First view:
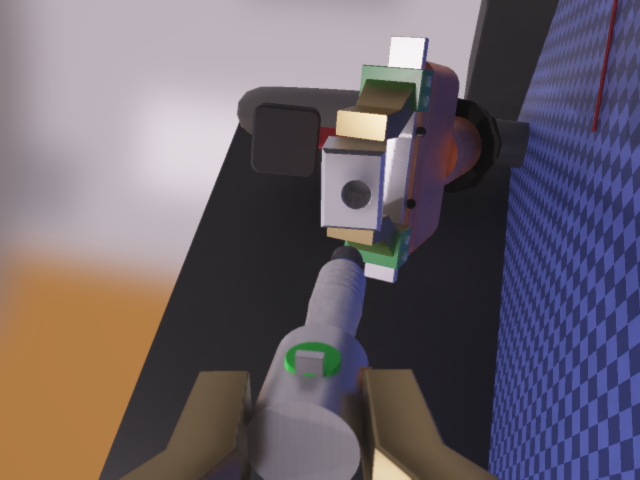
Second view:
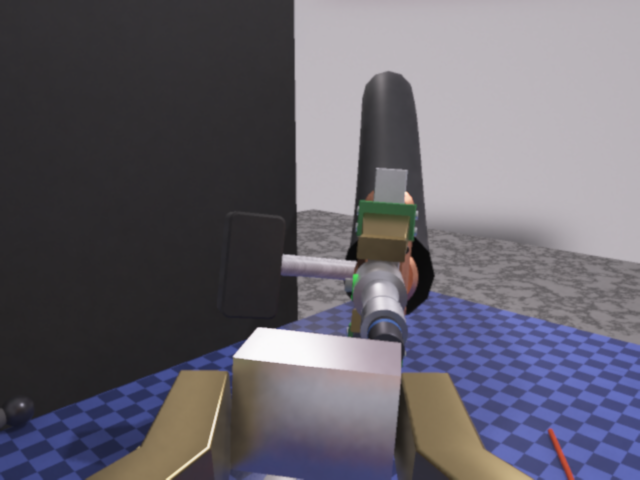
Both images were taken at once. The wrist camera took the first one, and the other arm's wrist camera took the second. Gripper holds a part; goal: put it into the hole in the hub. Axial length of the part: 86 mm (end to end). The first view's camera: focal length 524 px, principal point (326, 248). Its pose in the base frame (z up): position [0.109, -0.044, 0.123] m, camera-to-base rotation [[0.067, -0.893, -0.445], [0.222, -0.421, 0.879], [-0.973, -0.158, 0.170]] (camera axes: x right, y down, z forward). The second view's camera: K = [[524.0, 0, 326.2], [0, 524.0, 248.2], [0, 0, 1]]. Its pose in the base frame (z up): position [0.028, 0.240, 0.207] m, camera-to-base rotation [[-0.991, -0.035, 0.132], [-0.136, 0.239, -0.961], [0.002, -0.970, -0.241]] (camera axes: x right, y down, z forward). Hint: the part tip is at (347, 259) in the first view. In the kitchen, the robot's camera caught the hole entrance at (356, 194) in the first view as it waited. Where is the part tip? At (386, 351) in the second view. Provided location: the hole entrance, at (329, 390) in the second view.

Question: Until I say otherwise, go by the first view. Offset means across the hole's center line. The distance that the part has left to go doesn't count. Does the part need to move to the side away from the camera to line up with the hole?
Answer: No
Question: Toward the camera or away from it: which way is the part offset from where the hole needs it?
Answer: Away
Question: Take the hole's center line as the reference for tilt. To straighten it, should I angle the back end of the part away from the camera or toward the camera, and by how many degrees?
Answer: Away from the camera, 4 degrees
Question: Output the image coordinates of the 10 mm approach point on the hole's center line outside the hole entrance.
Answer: (353, 204)
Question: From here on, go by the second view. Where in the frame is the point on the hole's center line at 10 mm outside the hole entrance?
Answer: (334, 373)
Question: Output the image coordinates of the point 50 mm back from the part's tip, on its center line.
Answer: (380, 303)
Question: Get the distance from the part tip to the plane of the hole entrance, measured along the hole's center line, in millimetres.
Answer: 29.2 mm
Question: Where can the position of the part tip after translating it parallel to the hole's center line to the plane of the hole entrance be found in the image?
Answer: (383, 397)
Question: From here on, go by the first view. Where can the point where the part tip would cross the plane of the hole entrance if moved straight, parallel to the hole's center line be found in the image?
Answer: (355, 224)
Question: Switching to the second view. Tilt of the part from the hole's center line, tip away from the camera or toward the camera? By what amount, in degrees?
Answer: Toward, 1°
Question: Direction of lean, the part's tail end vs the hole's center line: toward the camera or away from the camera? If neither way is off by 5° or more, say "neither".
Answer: neither
